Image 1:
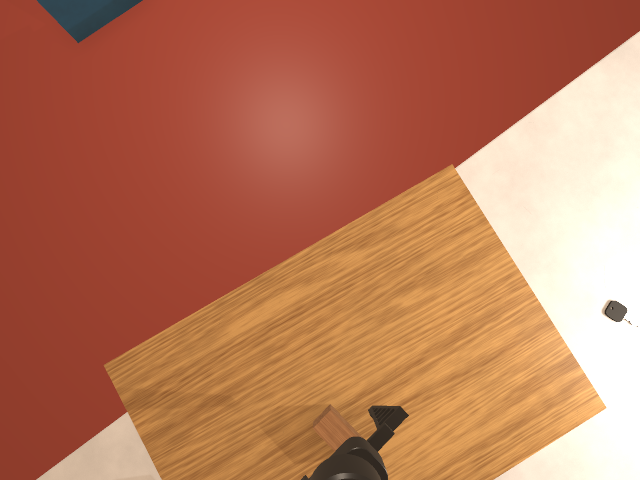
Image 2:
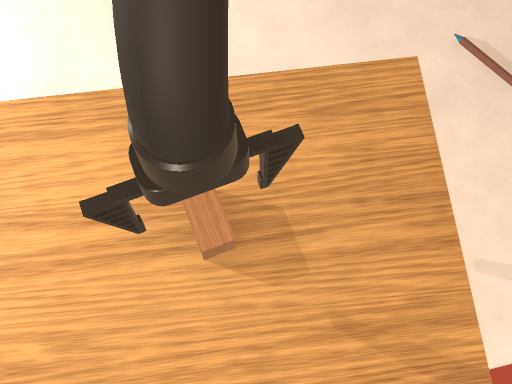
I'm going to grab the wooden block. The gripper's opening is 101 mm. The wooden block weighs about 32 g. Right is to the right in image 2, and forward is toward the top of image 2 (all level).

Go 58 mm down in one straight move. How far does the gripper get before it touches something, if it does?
All the way
